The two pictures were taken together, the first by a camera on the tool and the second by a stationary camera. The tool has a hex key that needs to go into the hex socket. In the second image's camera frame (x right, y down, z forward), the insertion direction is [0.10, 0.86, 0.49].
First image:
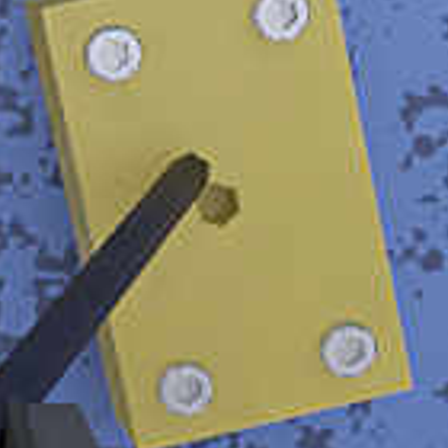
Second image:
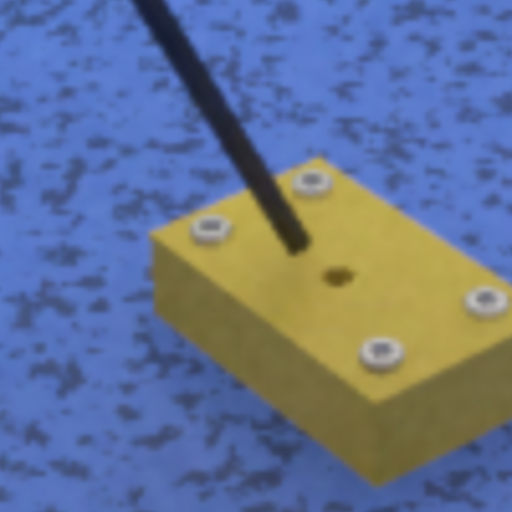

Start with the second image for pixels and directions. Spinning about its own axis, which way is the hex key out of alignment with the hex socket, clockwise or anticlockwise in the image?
It's out clockwise.

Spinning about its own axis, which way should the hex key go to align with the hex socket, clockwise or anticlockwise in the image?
It should go anticlockwise.

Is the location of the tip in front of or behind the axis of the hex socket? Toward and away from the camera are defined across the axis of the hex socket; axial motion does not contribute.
behind

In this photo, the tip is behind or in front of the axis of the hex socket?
behind

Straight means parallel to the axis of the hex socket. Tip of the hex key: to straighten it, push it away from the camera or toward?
Toward

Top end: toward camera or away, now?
toward

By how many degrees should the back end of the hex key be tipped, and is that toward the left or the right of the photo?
19.0°, toward the right.

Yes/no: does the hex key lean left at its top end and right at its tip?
yes

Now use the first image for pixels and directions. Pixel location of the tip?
(191, 170)

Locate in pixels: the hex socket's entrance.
(218, 205)

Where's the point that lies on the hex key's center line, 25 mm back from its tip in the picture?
(123, 256)

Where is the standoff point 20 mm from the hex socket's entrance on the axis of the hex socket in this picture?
(275, 246)

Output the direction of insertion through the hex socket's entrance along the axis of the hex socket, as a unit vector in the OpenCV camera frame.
[-0.02, -0.15, 0.99]

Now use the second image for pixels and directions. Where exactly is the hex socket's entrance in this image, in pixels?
(338, 275)

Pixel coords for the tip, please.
(298, 244)

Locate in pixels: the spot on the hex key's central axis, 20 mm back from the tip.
(238, 146)

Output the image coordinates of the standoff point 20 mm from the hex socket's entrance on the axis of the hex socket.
(334, 135)

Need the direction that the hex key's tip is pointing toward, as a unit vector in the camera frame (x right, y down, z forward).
[0.44, 0.62, 0.65]

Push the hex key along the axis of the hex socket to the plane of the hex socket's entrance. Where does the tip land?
(299, 266)

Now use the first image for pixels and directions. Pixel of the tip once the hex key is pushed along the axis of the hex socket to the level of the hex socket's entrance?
(183, 165)

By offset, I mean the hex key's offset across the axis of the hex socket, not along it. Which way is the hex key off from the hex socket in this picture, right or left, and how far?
Left, 3 mm

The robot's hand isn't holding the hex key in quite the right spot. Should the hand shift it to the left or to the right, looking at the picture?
It should shift it to the right.

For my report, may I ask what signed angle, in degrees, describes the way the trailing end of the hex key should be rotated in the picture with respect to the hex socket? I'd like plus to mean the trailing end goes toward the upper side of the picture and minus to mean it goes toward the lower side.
+7.7°

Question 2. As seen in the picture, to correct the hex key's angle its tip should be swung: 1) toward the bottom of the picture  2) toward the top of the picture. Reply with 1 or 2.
1
